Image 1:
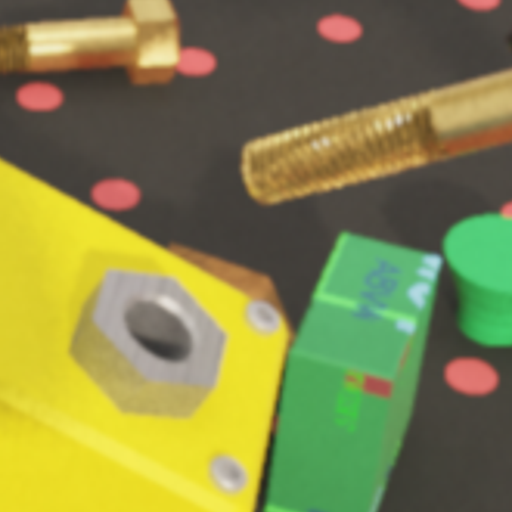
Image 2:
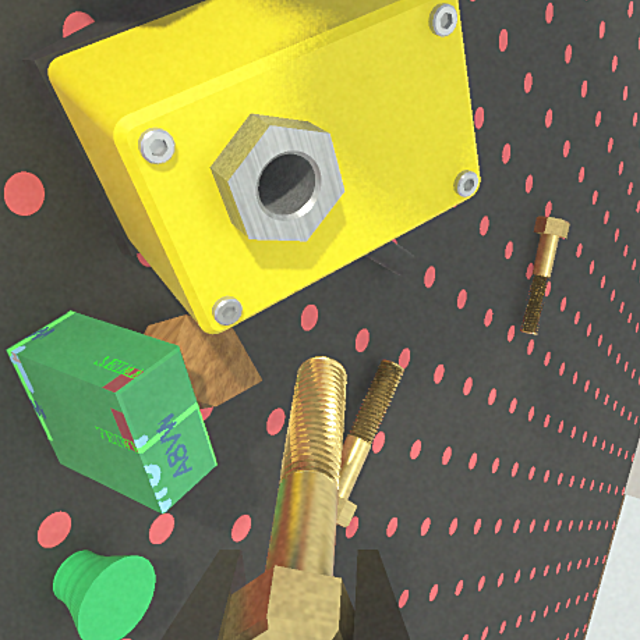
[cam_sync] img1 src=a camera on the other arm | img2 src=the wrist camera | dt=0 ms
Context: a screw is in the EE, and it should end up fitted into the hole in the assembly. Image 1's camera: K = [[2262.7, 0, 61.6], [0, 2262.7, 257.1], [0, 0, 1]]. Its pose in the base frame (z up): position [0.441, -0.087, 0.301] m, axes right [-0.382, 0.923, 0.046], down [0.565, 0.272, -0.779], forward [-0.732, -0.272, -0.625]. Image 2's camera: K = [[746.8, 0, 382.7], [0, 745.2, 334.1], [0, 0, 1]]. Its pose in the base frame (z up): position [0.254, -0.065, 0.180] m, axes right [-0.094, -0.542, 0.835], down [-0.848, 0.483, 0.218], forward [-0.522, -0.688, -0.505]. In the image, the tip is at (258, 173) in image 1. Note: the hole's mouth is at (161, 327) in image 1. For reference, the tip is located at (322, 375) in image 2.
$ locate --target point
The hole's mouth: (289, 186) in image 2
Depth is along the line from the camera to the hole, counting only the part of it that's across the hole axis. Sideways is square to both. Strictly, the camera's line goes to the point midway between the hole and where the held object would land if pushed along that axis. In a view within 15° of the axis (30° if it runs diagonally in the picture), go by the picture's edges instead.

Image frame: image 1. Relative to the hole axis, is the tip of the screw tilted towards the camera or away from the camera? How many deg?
0 degrees

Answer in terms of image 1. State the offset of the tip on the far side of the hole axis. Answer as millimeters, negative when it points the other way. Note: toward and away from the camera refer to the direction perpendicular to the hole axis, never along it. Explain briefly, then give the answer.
Image 1: tip at (258, 173), hole at (161, 327)
Image 2: tip at (322, 375), hole at (289, 186)
Let g be the gap along the axis, d the offset away from image 1's camera, and s the offset to the right in image 1
s ≈ -2.5 mm
In image 1 it looks 27.4 mm out along the axis: 0.78 g + 0.62 d = 27.4
In image 2 it looks 26.6 mm across the axis (down is positive): 0.74 d + 0.68 s = 26.6
Solving: g = 4.7 mm, d = 38.2 mm
Answer: 38.2

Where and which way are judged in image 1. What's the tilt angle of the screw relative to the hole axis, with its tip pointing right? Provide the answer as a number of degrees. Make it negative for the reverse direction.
-33
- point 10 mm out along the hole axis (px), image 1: (196, 282)
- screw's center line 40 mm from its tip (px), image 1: (499, 109)
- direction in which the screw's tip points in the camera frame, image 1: [-0.81, 0.21, 0.55]
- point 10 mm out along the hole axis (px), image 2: (317, 206)
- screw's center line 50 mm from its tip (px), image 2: (297, 585)
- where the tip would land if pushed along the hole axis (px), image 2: (310, 364)
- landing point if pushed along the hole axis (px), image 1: (243, 193)
